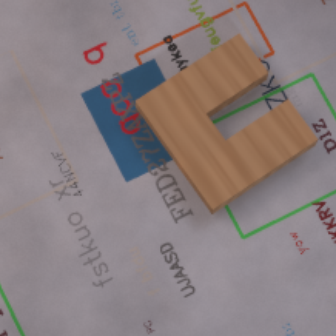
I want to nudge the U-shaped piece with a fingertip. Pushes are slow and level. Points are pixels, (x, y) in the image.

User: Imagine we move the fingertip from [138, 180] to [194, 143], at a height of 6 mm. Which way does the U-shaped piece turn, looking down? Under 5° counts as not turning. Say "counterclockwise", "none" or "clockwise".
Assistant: none
